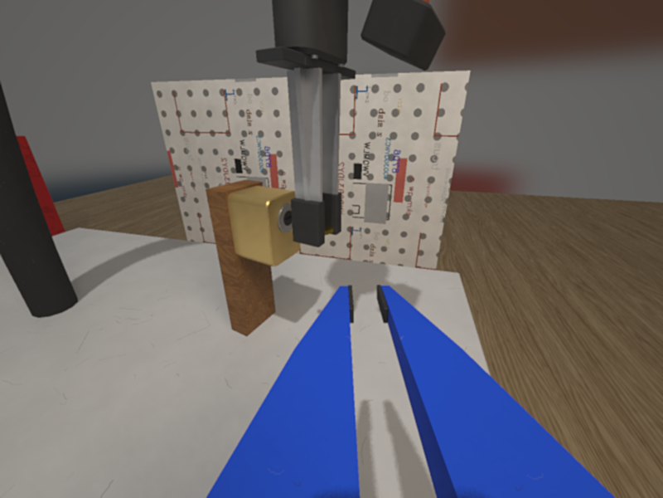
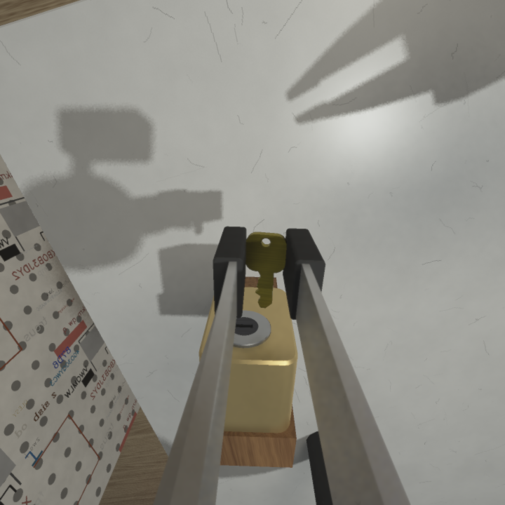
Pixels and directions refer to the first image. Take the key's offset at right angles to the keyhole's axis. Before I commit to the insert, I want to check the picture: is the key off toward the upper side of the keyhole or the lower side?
It's off toward the lower side in the picture.
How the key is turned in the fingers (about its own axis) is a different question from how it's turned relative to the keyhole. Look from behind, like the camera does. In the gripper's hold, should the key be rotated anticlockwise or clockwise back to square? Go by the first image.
It should be rotated anticlockwise by 8 degrees.
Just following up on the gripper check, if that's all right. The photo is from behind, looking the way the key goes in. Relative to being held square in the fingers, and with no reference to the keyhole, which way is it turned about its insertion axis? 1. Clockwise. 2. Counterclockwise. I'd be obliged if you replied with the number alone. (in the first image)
1
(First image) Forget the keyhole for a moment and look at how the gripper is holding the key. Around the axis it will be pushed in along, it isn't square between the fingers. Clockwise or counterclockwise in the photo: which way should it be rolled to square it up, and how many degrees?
counterclockwise, 8 degrees
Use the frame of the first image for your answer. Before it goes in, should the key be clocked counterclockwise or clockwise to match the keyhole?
counterclockwise
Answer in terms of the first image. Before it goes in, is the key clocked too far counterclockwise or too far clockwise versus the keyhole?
clockwise
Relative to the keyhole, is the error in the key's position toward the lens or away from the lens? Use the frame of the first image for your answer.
Toward the lens
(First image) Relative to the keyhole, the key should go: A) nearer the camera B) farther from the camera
B
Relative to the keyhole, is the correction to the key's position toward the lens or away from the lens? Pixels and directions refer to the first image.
Away from the lens
